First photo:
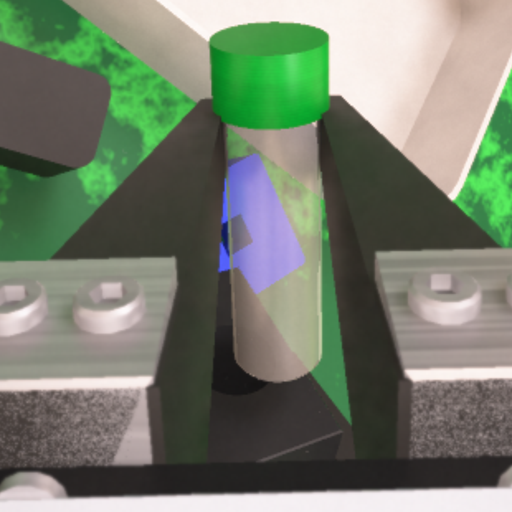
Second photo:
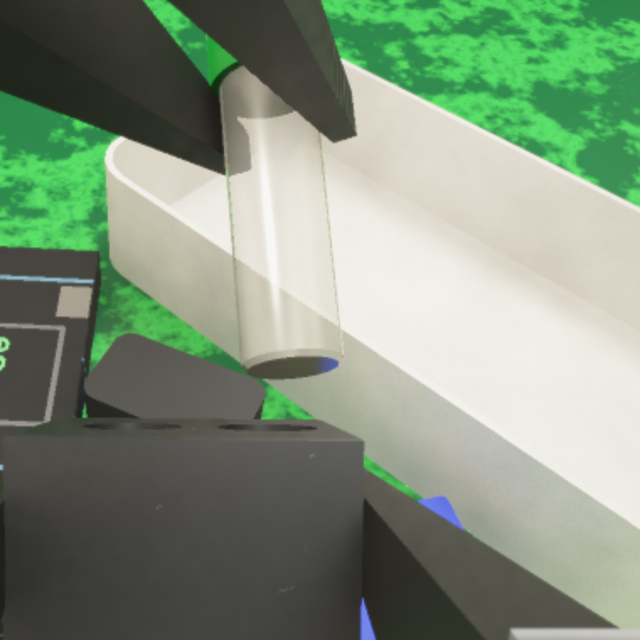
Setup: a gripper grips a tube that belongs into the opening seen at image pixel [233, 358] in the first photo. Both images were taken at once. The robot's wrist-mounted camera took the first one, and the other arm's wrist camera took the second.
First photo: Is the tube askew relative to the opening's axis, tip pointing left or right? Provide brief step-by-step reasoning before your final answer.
Tip at x=278, y=355
50 mm back along its center line: x=271, y=120
If it were straight, that would be at x=325, y=148
The difference has a component of 59.2 px left
At about 5.77 px/mm, that's 59.2 / 5.77 = 10.3 mm
Its rear end leans asin(10.3 / 50) = 12° that way, so its tip points right
Answer: right
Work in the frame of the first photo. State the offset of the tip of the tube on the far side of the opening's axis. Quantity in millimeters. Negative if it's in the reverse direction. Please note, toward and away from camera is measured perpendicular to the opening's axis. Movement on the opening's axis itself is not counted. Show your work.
The first photo: tip at x=278, y=355, opening at x=233, y=358
The second photo: tip at x=292, y=368, opening at x=266, y=427
Let g be the gap along the axis, d the offset away from the first photo's camera, and s the offset to the right in the first photo
s ≈ 8.8 mm
In the first photo it looks 2.4 mm out along the axis: 0.67 g + 0.75 d - 0.03 s = 2.4
In the second photo it looks 10.0 mm out along the axis: 1.0 g + 0.06 d - 0.04 s = 10.0
Solving: g = 10.7 mm, d = -6.0 mm
Answer: -6.0
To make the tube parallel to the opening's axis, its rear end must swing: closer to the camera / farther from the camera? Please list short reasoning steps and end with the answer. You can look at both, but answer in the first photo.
If it were straight, the tube would be seen about 43° from end-on
It's seen about 52° from end-on
Its rear end leans 52 - 43 = 9° farther from the camera, so its tip points closer to the camera
Answer: closer
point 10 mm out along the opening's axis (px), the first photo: x=239, y=324
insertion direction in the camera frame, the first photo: [-0.15, 0.87, 0.48]
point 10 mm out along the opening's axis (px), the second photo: x=267, y=372
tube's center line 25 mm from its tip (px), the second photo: x=279, y=229
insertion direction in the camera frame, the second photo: [-0.01, 1.00, 0.04]
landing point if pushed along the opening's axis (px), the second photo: x=291, y=431
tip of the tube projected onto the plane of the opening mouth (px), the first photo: x=269, y=391
